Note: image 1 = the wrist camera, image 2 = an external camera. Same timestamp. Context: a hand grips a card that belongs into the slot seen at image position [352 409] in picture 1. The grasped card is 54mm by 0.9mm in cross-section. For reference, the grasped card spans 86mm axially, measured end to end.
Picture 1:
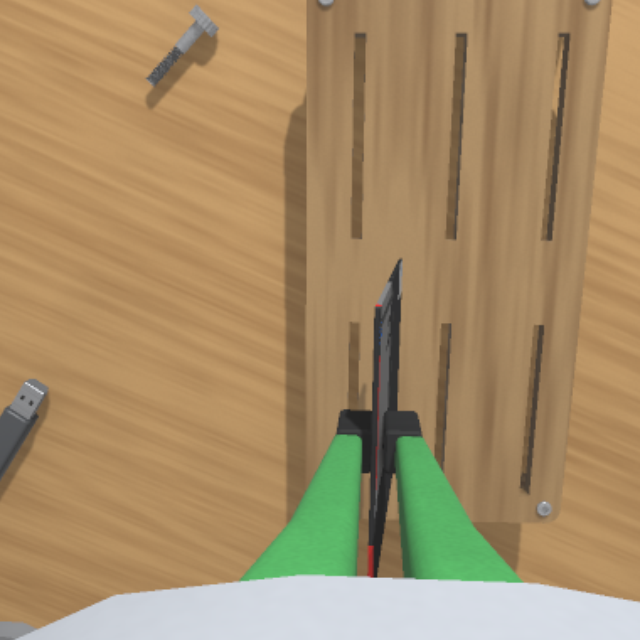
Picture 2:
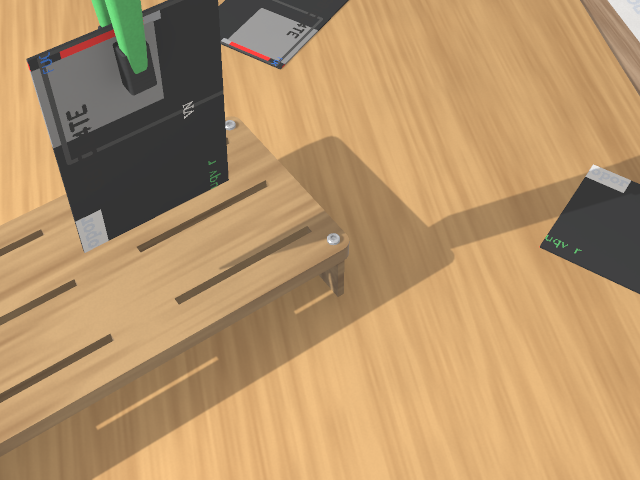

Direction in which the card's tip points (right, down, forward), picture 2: [-0.04, 0.56, 0.83]
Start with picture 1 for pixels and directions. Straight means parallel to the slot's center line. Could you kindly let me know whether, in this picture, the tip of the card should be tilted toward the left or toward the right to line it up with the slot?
The tip should be tilted toward the left.
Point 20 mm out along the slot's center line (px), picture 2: [240, 229]
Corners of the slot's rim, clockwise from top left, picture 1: [349, 322], [359, 322], [356, 492], [346, 491]
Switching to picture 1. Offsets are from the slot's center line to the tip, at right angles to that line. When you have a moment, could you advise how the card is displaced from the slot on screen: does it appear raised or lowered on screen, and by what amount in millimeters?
Raised, 23.4 mm
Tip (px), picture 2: [158, 215]
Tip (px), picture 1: [397, 359]
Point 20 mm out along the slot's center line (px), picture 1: [352, 428]
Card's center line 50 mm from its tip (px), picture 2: [141, 113]
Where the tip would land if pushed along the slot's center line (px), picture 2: [172, 273]
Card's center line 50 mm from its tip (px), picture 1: [386, 410]
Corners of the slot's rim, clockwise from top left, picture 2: [174, 298], [307, 225], [312, 231], [178, 304]
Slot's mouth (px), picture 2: [245, 264]
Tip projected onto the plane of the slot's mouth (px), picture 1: [392, 337]
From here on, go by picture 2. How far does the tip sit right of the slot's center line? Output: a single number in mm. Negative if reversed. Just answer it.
-26.1
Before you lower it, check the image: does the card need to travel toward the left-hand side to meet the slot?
No
